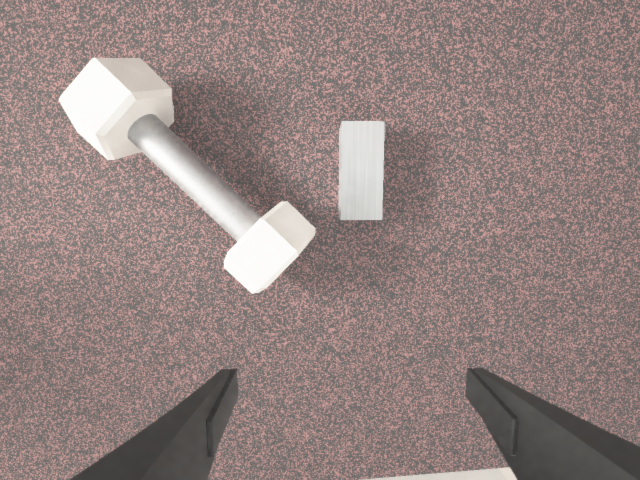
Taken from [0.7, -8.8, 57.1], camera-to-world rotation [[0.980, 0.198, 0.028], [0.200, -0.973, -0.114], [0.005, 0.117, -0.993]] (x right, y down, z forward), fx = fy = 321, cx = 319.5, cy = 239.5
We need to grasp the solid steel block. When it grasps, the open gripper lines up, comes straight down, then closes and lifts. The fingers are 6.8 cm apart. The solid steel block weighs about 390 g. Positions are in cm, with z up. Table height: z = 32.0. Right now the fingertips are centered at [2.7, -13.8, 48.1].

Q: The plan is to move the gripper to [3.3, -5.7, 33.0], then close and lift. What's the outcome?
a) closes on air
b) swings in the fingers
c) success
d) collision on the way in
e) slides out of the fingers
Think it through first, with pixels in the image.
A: Open fingertips: [315, 168] and [407, 168]
Their height above the table: 1.0 cm
Way in: clear.
The fingers overlap it by 1.5 cm from their tips.
Width at the pads: 2.8 cm
Once gripped, the pads press on it head-on.
Weight: about 390 g
Center of mass: [359, 173], 0.4 cm horizontally from the middle of where it's gripped
The pads can hold that.
Answer: c

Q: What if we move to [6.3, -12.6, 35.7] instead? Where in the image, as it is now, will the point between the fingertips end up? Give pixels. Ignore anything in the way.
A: [386, 273]

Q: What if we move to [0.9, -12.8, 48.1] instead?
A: [298, 338]

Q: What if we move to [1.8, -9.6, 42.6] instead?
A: [337, 225]
